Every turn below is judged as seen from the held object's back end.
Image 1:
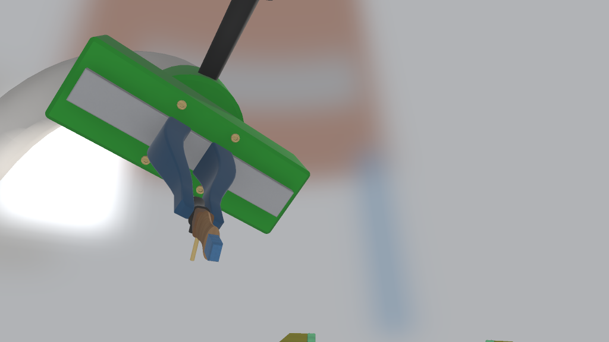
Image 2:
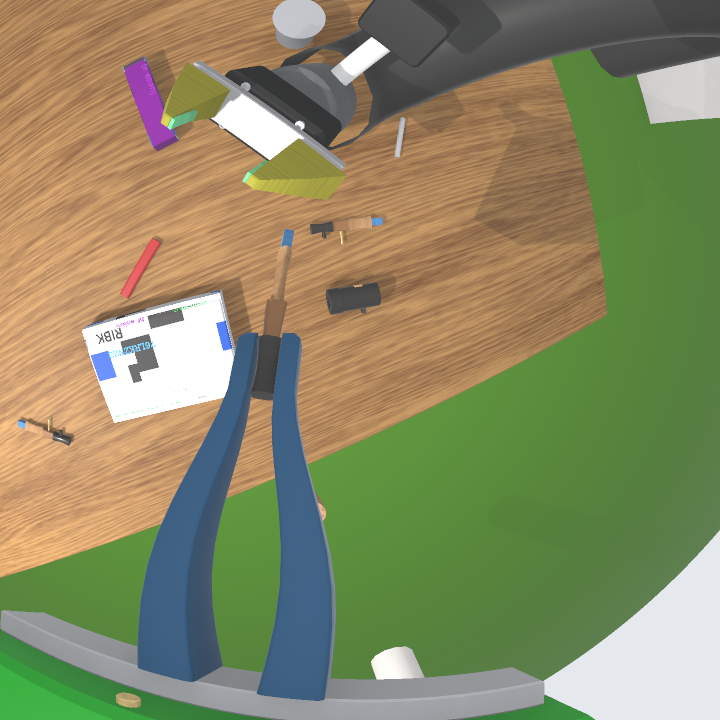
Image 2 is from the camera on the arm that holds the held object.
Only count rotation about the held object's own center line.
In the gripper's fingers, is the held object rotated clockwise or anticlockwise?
Clockwise
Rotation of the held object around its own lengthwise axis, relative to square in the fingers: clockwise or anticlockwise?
Clockwise
